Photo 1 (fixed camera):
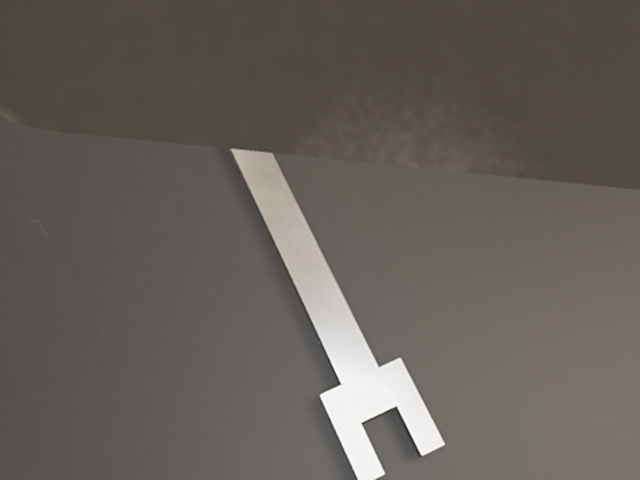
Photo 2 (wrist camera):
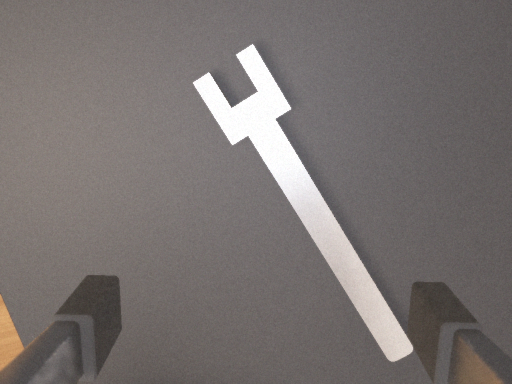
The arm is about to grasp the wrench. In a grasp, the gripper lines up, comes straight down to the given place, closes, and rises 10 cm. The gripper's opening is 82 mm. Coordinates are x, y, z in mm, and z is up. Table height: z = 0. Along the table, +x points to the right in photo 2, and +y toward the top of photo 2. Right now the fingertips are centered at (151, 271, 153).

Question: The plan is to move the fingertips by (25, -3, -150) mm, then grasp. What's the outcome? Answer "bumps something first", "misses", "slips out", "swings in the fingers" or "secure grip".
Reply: secure grip
